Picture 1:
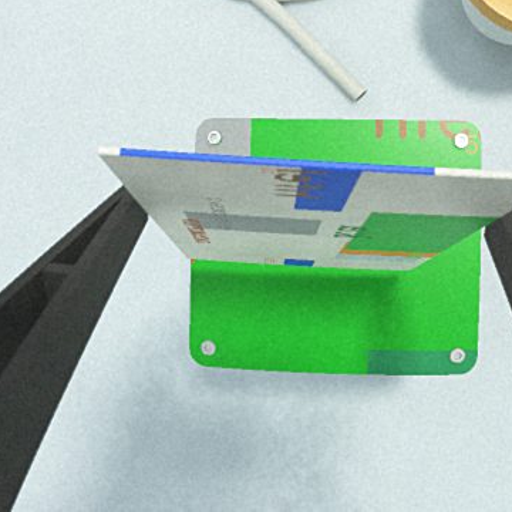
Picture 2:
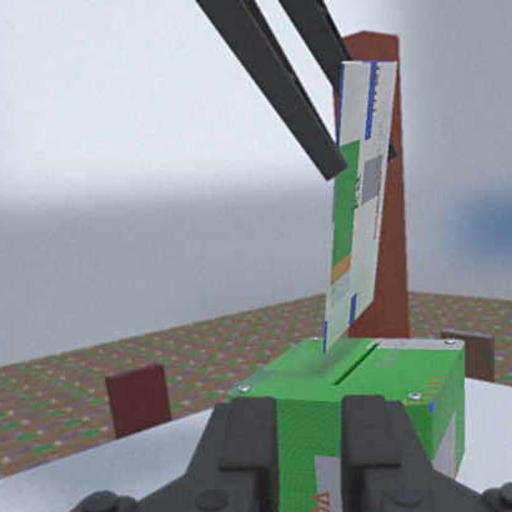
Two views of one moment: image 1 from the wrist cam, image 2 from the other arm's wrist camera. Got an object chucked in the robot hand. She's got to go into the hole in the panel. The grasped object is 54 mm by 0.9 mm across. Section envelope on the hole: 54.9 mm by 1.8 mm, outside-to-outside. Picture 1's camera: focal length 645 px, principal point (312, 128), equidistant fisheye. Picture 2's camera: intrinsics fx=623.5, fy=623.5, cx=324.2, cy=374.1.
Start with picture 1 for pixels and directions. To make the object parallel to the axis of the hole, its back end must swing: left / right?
Left
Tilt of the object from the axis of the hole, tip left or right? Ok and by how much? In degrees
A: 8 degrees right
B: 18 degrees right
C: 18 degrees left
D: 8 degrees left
D
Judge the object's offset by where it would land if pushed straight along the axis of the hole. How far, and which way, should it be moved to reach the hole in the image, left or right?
3.4 mm right
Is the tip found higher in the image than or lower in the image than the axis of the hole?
Lower
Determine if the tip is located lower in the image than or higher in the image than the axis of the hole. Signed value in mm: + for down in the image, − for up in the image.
3.4
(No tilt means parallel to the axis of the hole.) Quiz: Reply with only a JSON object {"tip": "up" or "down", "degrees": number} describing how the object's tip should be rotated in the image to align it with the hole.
{"tip": "up", "degrees": 11}
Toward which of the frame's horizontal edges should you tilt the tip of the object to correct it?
Toward the top edge
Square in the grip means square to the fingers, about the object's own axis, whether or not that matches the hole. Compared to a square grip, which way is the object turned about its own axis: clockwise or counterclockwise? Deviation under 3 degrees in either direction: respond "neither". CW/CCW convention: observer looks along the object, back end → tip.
neither
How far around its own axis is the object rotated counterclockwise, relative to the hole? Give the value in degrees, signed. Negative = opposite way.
-1
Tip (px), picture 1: (299, 264)
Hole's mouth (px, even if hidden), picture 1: (317, 248)
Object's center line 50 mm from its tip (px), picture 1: (313, 225)
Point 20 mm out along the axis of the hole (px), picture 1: (310, 251)
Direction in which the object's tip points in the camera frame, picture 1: [-0.07, 0.33, 0.94]
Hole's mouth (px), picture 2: (358, 361)
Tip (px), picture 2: (350, 324)
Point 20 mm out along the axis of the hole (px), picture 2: (355, 307)
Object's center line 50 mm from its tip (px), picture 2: (362, 184)
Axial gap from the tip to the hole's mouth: 13.2 mm
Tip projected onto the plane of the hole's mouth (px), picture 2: (352, 358)
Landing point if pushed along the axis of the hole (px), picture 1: (304, 261)
